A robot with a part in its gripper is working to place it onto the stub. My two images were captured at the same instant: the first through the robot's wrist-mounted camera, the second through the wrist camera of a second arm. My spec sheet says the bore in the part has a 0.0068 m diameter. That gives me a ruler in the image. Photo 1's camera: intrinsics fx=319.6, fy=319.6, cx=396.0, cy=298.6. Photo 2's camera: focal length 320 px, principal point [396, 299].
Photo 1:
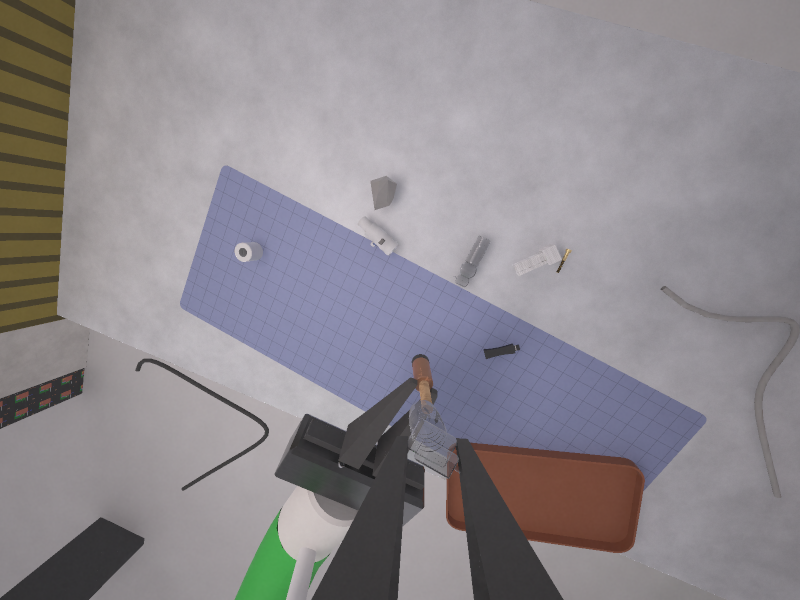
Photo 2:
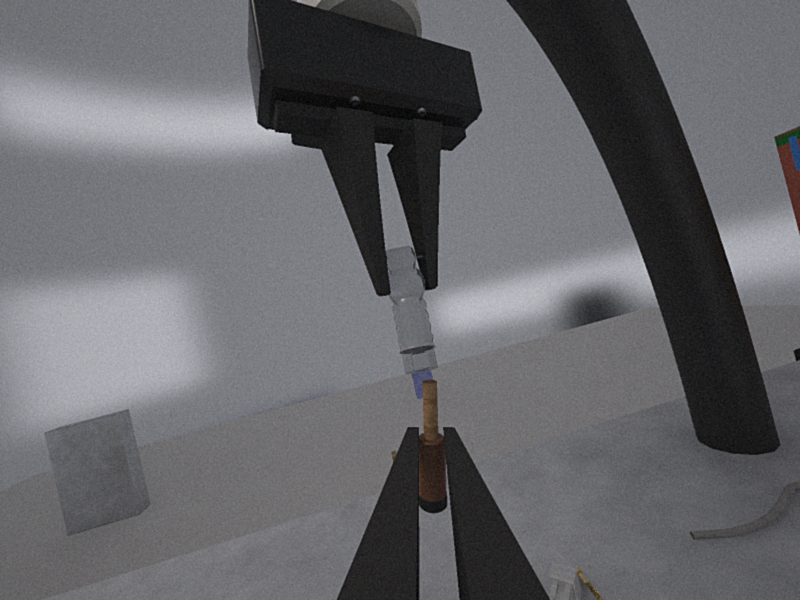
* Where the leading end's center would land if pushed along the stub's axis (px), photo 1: [421, 407]
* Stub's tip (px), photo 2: [429, 381]
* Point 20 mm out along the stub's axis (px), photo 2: [428, 336]
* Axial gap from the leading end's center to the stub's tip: 5.0 mm
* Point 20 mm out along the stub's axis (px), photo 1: [431, 434]
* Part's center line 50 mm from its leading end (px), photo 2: [402, 268]
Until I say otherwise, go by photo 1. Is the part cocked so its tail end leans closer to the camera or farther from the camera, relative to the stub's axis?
Closer
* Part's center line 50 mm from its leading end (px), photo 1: [434, 451]
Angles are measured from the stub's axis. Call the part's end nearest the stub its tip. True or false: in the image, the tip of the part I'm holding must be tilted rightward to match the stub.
True
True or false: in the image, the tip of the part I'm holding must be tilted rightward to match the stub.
True
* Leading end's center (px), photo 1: [422, 413]
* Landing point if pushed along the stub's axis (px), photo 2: [421, 381]
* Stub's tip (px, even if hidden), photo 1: [427, 409]
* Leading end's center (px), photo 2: [421, 370]
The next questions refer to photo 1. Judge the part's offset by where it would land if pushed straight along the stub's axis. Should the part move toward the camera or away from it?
away
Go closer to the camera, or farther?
Farther.
